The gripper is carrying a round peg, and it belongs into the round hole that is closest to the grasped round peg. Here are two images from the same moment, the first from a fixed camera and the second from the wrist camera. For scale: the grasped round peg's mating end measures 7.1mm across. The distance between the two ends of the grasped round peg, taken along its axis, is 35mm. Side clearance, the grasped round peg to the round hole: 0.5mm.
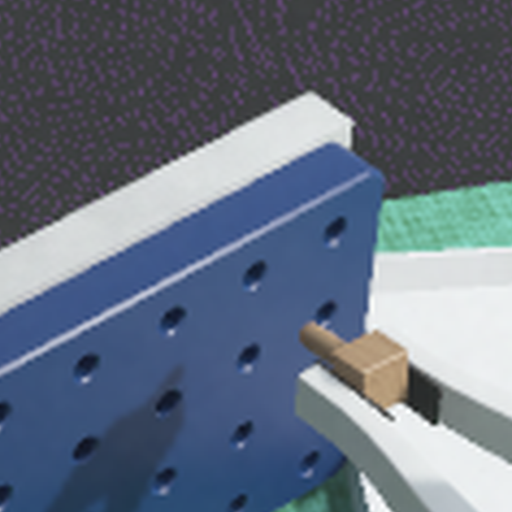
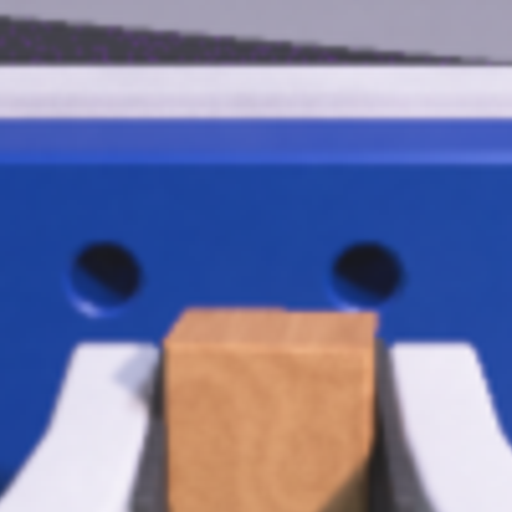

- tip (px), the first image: (303, 331)
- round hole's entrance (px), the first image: (255, 275)
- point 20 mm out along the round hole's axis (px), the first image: (304, 312)
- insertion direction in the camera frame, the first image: [-0.63, -0.59, 0.51]
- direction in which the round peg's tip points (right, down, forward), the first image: [-0.55, -0.51, 0.67]
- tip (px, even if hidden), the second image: (299, 345)
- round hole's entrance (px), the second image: (365, 279)
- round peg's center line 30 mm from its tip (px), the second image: (271, 428)
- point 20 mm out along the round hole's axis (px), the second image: (376, 344)
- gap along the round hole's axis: 28.3 mm
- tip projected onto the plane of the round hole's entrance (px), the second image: (295, 251)
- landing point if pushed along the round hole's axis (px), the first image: (233, 278)

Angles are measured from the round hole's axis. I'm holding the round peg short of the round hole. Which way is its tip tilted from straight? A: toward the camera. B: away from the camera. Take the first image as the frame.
B

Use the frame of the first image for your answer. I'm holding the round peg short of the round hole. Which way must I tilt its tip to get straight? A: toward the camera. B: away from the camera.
A

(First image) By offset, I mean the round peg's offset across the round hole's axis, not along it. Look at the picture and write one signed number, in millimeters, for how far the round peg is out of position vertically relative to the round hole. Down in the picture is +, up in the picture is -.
+4.0 mm

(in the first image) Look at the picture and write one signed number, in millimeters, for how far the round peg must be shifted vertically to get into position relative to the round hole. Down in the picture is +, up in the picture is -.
-4.0 mm

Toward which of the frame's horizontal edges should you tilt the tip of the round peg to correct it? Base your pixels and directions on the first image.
Toward the top edge

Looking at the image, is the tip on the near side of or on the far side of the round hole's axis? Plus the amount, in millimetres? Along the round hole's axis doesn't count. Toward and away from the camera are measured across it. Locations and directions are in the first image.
near side, 7.8 mm

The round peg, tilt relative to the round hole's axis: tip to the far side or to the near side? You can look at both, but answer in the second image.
far side

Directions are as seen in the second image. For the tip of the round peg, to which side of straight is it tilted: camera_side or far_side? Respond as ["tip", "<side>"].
["tip", "far_side"]

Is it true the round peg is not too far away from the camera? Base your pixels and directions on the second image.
Yes

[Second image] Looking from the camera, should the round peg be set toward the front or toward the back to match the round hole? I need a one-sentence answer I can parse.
It should be set toward the back.
